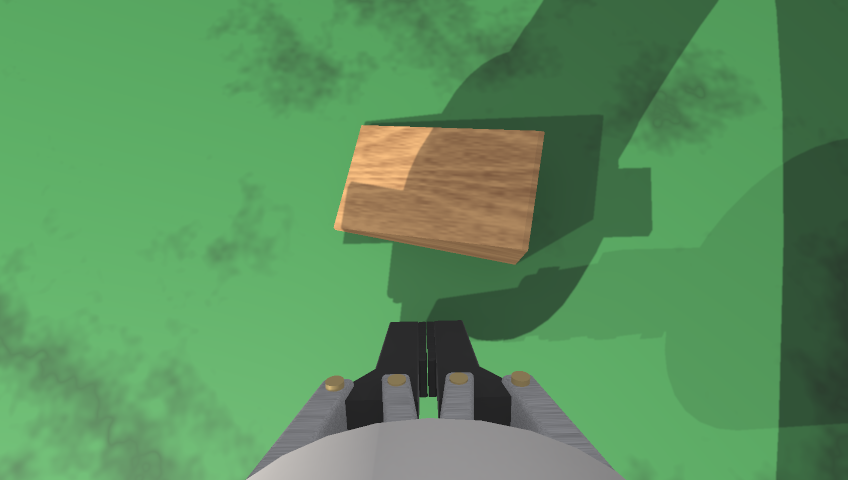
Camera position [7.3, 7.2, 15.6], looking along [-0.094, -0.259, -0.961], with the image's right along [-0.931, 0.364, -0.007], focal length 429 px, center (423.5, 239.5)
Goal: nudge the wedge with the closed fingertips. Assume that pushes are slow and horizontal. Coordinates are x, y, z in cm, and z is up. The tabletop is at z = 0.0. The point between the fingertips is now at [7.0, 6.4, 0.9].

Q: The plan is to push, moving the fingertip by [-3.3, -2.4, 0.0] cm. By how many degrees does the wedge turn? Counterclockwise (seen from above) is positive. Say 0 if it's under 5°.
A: 14
